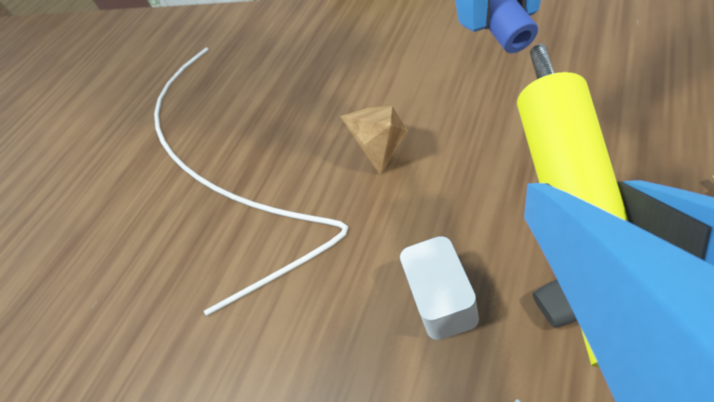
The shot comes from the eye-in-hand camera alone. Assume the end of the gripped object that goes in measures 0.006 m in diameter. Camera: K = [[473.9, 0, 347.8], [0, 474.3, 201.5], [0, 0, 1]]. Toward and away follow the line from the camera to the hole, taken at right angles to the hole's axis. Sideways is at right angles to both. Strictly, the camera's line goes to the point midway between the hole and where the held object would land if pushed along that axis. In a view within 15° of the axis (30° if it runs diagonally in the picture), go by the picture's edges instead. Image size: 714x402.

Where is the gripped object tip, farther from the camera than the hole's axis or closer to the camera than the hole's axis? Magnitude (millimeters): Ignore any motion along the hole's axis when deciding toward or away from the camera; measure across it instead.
10.5 mm farther
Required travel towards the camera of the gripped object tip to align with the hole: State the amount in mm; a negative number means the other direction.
10.5
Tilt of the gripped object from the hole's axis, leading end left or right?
right
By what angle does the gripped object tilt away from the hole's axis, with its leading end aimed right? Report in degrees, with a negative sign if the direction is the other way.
15.3
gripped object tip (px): (537, 49)
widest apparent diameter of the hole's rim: 23 px
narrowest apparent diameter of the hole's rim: 12 px
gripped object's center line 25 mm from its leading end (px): (553, 102)
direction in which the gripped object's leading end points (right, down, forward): [-0.02, -0.88, 0.48]
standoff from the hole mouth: 1.0 mm
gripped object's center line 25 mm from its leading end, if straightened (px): (576, 97)
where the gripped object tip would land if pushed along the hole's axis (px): (536, 47)
